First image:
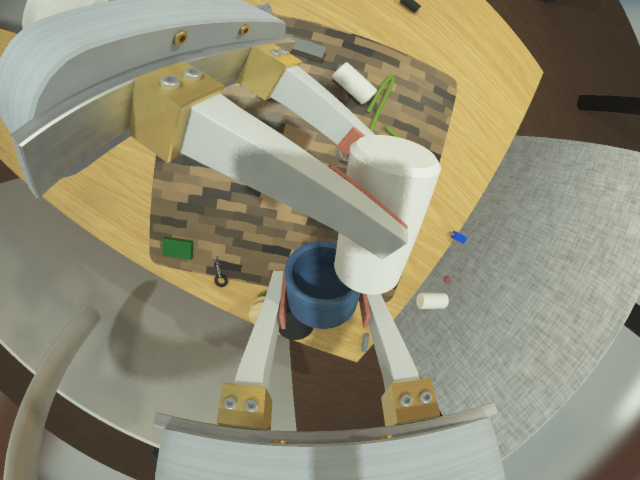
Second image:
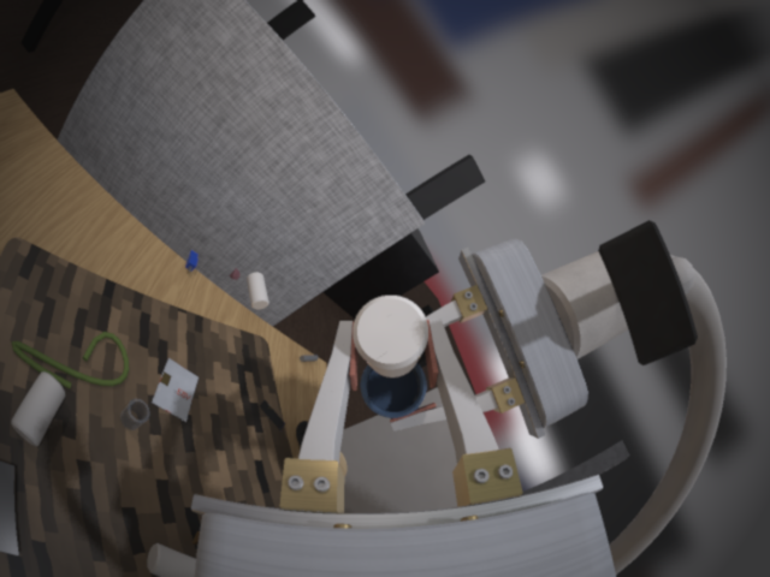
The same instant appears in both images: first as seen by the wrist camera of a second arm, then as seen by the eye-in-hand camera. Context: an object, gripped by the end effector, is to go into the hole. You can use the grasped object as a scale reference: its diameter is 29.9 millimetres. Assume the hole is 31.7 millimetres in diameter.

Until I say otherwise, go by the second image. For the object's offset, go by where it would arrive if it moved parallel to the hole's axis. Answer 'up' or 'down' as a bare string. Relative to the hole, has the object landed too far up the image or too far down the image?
up
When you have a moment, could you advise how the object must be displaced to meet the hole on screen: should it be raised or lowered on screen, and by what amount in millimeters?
Lowered, 19.2 mm
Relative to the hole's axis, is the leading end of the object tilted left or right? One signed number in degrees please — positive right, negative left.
3
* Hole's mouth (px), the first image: (325, 269)
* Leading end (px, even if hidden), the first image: (367, 270)
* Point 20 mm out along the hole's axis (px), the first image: (327, 239)
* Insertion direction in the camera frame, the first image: [-0.06, 0.68, 0.73]
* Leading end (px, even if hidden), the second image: (392, 351)
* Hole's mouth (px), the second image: (393, 385)
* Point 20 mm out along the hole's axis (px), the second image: (395, 384)
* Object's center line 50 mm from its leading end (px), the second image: (390, 334)
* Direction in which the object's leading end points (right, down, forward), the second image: [0.01, 0.31, 0.95]
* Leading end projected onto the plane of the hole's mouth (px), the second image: (392, 352)
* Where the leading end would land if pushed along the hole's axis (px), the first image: (364, 278)
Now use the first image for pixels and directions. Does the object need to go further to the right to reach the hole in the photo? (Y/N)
N
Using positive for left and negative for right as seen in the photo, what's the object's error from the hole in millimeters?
-19.2 mm
